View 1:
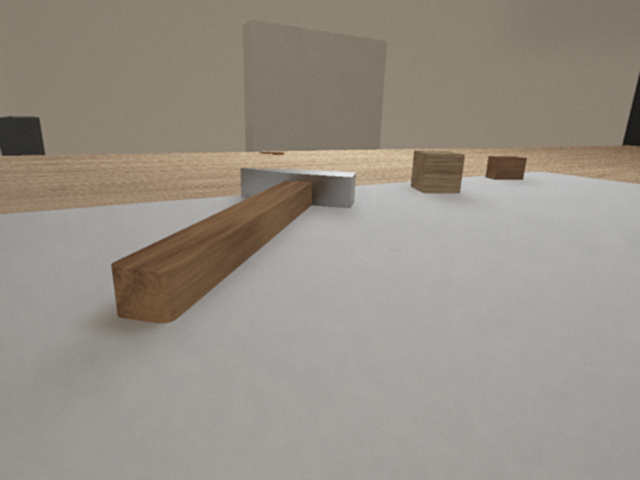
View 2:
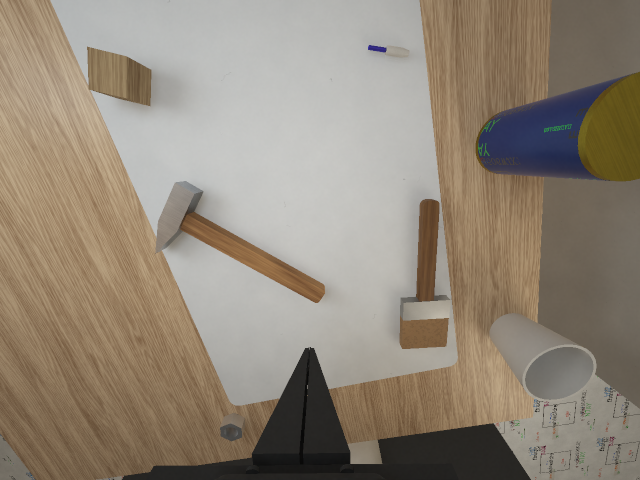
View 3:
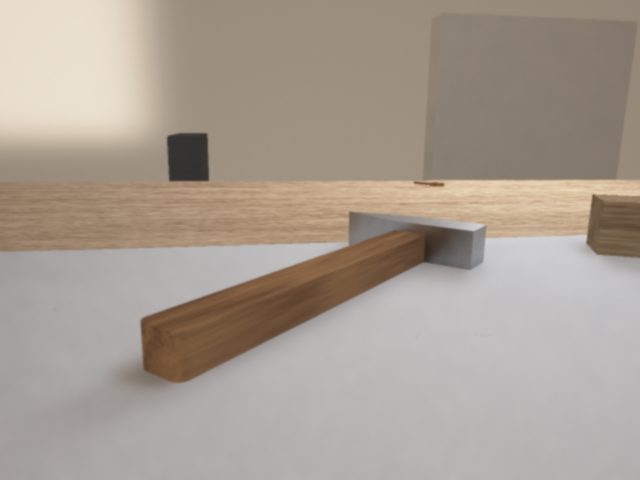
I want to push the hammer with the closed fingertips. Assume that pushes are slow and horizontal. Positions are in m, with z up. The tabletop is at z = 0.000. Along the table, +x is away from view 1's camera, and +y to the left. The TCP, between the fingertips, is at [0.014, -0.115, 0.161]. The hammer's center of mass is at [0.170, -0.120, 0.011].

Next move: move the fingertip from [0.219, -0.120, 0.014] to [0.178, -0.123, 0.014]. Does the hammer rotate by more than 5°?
No
